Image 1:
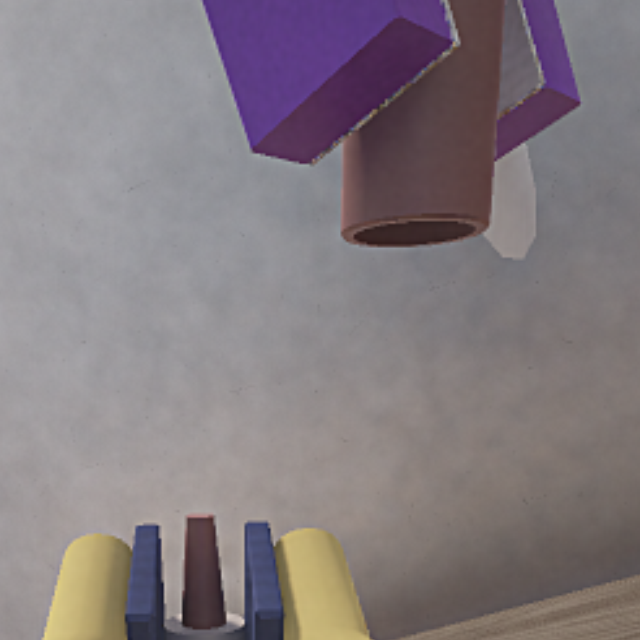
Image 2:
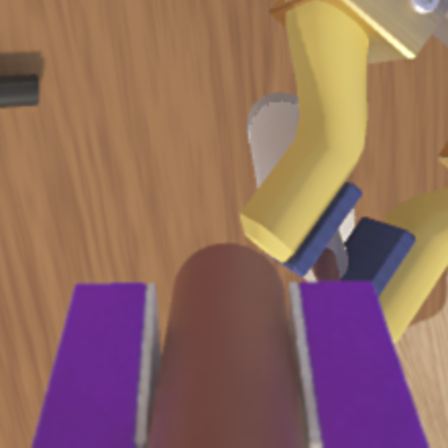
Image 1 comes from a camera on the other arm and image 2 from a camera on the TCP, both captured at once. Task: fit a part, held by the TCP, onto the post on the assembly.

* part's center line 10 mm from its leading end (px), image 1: (419, 112)
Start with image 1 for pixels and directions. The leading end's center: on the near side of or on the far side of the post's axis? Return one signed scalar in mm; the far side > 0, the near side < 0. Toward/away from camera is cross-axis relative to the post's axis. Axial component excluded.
+4
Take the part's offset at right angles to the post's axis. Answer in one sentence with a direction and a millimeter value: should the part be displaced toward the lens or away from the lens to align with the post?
It should be displaced 4 mm toward the lens.
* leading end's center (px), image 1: (413, 234)
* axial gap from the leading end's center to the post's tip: 25 mm
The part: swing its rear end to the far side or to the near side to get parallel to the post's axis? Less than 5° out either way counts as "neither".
neither
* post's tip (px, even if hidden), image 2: (333, 295)
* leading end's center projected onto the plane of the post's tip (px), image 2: (224, 210)
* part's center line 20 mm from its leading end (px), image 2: (226, 408)
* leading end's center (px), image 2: (228, 296)
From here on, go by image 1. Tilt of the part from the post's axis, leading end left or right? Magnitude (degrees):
left, 1°
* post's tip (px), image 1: (200, 515)
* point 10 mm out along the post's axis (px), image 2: (345, 332)
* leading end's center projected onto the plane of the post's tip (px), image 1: (405, 505)
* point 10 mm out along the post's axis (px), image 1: (196, 411)
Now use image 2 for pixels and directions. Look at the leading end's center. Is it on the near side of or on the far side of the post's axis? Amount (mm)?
near side, 16 mm
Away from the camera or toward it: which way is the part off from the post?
toward
